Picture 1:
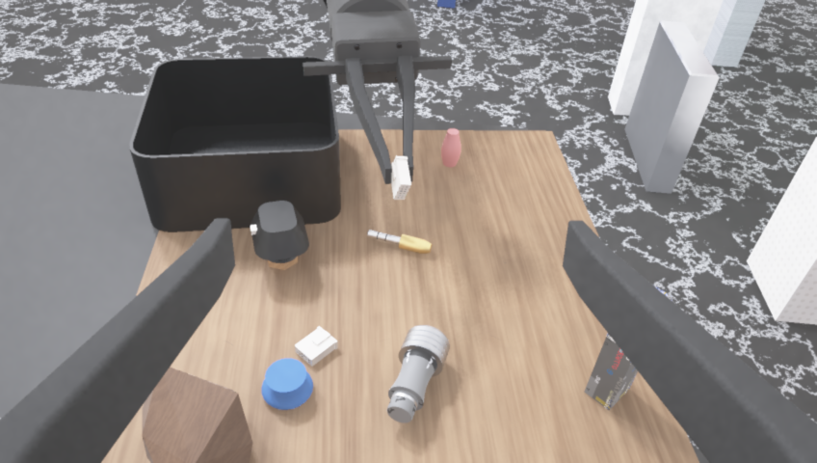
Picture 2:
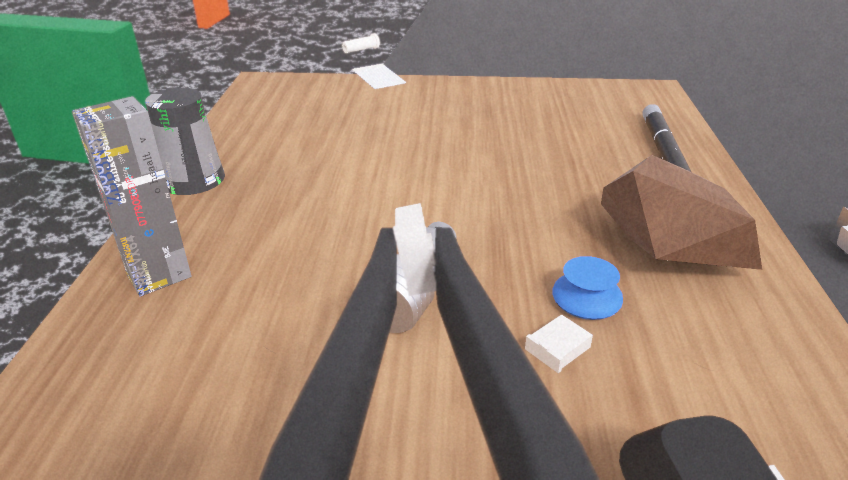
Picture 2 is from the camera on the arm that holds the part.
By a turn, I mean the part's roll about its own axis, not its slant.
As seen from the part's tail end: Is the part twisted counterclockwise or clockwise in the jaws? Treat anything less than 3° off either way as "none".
Counterclockwise
